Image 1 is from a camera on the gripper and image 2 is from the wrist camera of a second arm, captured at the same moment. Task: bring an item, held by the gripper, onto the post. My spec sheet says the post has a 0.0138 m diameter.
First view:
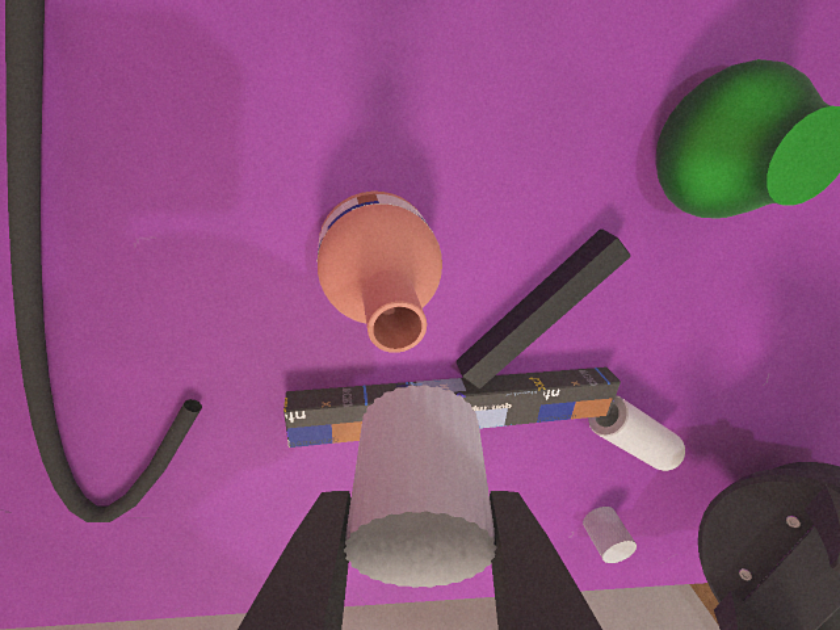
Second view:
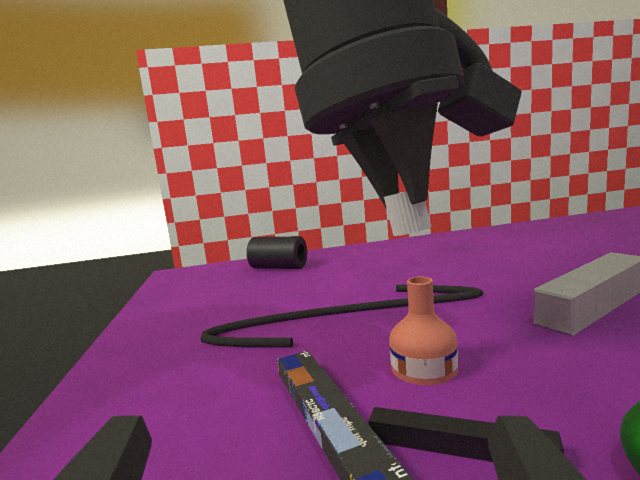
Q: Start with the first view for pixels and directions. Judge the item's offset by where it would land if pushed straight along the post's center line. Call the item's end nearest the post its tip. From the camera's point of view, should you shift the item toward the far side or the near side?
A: The near side
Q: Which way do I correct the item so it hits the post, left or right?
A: right
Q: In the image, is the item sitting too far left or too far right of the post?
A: Left
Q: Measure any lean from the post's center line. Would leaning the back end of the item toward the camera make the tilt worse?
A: No
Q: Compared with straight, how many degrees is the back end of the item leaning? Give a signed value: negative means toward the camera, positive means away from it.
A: +3°
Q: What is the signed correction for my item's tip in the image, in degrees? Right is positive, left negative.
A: -12°
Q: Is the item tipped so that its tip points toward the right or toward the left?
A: Its tip points toward the right.
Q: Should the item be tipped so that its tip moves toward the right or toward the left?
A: Its tip should move toward the left.
